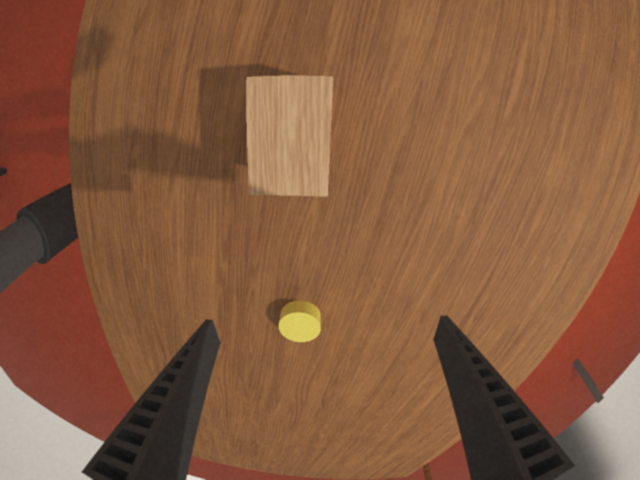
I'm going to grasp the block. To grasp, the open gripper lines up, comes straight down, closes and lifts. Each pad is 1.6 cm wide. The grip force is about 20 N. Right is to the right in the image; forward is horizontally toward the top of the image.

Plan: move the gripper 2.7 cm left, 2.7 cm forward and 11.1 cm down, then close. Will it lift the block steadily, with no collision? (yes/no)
no

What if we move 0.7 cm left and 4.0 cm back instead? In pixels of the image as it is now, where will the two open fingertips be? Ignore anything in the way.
(221, 378) and (406, 378)

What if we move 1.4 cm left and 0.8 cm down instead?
(195, 317) and (404, 318)
